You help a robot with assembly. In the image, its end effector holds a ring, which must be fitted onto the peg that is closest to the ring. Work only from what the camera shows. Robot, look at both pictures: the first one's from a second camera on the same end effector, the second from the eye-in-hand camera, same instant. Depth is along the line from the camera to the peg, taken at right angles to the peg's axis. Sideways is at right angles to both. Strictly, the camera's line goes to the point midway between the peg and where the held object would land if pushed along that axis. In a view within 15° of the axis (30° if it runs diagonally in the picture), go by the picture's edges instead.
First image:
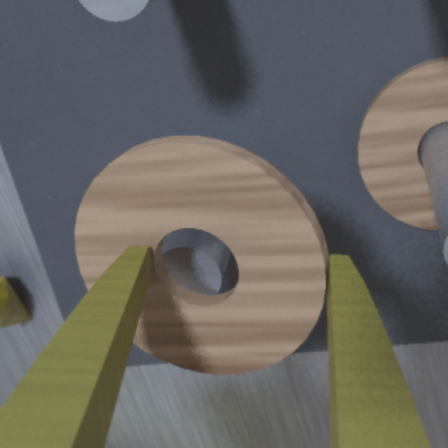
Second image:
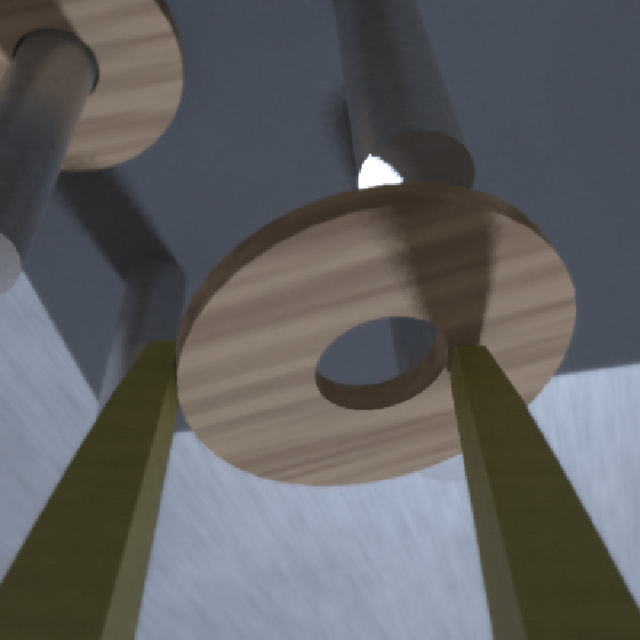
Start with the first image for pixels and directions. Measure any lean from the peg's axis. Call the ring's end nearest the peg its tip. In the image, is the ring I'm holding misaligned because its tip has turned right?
Yes
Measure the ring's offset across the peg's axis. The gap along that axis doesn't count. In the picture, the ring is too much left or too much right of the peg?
Too much right
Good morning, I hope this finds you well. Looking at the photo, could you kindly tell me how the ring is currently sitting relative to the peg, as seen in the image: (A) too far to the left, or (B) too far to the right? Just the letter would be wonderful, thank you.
B
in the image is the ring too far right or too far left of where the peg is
too far right
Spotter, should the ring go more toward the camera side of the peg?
No
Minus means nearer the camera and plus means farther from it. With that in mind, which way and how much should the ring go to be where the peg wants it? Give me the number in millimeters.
+15.1 mm
